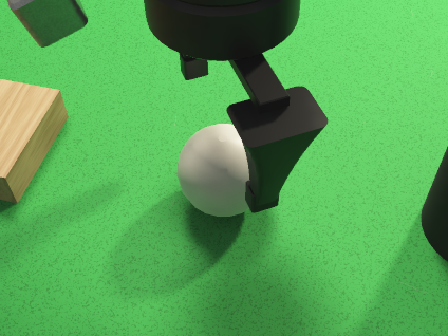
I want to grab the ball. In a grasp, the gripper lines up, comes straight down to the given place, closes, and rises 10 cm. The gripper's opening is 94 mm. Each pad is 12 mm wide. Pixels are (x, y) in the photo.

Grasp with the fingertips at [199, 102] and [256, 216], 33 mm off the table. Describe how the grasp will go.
It's held firmly, and lifts cleanly.
